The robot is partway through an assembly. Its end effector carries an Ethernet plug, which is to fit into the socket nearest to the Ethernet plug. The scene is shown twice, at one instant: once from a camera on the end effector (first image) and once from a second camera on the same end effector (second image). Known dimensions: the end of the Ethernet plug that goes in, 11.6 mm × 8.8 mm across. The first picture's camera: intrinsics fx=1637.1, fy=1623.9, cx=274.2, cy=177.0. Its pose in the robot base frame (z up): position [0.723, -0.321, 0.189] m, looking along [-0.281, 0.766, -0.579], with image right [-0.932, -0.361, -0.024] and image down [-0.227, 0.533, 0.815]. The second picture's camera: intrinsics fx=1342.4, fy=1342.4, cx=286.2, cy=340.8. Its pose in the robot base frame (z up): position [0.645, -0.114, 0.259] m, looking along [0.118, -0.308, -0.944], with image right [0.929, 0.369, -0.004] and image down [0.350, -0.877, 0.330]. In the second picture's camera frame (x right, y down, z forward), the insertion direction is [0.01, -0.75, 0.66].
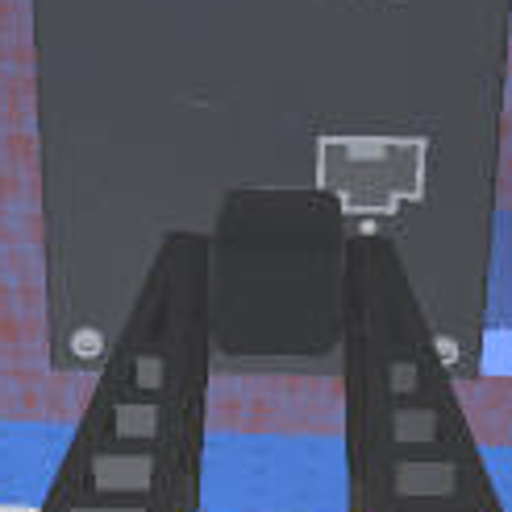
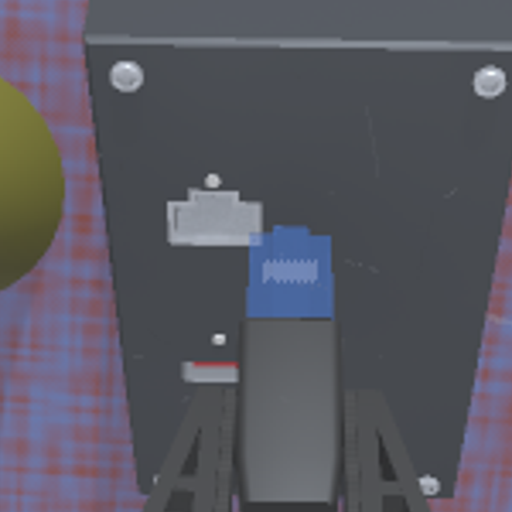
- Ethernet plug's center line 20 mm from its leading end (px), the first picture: (279, 251)
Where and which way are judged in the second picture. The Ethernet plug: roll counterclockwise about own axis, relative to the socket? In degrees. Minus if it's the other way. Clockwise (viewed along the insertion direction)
0
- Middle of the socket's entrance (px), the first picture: (370, 167)
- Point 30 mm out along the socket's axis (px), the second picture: (204, 377)
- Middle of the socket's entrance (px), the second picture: (214, 223)
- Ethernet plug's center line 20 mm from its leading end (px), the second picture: (289, 370)
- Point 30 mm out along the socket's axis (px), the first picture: (380, 279)
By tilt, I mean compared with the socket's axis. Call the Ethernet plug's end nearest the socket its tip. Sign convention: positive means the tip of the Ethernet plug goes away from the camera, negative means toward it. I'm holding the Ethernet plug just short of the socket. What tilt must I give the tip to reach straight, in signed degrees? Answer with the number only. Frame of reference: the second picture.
14
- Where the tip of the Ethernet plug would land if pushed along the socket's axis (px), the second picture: (290, 210)
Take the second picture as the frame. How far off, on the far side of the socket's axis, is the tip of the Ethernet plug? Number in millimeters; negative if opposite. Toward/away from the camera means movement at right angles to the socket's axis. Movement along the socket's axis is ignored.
-3.4
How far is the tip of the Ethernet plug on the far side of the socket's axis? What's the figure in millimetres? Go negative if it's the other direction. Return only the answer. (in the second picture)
-3.4
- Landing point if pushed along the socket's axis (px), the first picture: (283, 186)
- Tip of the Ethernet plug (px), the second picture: (290, 246)
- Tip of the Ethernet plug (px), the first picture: (282, 211)
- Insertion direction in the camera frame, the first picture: [0.02, -0.43, 0.90]
